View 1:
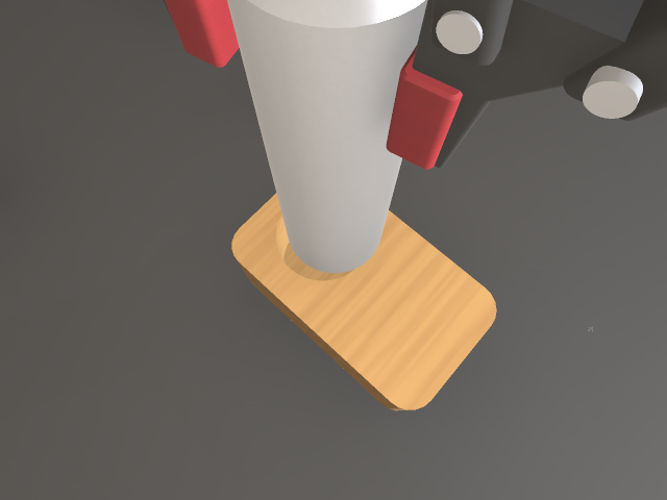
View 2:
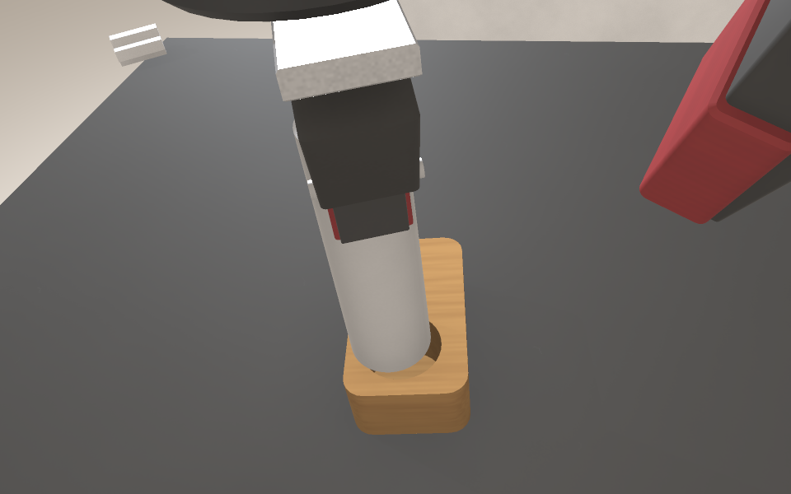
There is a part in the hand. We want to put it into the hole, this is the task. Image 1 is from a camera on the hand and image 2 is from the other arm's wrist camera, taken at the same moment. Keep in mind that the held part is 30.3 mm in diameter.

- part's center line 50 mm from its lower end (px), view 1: (335, 147)
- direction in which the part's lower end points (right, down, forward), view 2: [0.11, 0.71, 0.70]
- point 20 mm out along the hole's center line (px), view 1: (321, 209)
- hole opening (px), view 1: (323, 235)
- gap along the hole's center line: 0.1 mm
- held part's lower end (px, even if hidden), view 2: (391, 341)
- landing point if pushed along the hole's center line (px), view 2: (391, 342)
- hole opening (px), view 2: (401, 345)
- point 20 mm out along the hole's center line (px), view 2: (395, 311)
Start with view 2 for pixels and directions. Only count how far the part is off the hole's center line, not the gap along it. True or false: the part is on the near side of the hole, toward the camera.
False
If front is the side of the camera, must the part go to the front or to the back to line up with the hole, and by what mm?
To the front, 2.3 mm.
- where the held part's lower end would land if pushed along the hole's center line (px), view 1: (334, 230)
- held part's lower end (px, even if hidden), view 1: (334, 230)
